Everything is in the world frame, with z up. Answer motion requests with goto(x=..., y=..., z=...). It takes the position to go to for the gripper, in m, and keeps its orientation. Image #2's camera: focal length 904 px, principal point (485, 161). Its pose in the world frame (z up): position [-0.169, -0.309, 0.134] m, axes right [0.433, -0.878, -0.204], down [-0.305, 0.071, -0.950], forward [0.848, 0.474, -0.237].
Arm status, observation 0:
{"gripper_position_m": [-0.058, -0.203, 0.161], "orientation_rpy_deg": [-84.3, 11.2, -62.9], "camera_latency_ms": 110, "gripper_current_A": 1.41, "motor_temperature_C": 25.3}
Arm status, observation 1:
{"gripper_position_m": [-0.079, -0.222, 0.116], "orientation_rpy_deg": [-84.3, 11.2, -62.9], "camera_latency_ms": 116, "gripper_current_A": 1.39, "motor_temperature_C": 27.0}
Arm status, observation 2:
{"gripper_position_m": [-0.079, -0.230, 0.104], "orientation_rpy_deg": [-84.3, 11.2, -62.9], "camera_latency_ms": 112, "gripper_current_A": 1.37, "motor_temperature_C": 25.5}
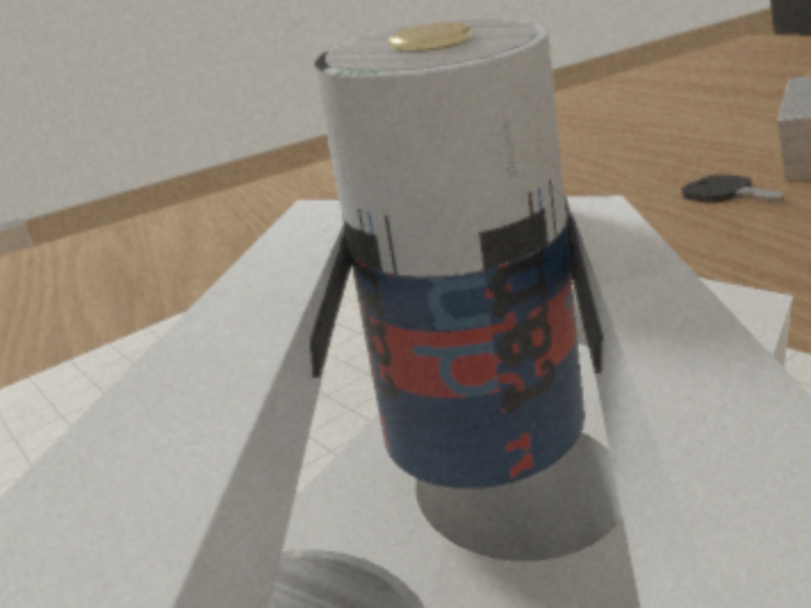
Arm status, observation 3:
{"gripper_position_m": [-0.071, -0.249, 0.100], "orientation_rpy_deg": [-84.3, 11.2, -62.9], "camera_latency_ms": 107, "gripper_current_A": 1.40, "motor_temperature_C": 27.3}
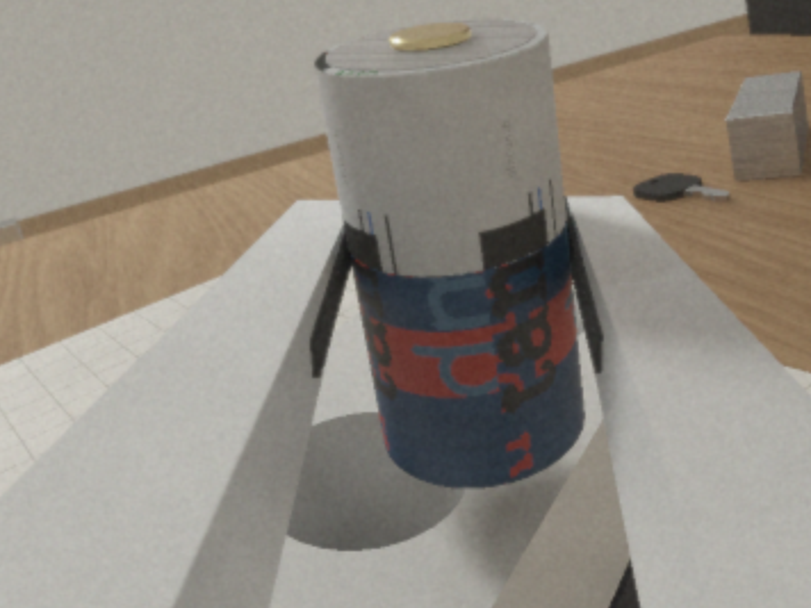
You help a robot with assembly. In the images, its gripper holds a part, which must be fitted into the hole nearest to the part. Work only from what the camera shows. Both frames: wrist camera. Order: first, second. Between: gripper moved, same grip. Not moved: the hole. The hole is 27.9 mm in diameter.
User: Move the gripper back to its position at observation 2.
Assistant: goto(x=-0.079, y=-0.230, z=0.104)

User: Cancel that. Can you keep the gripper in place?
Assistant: goto(x=-0.071, y=-0.249, z=0.100)
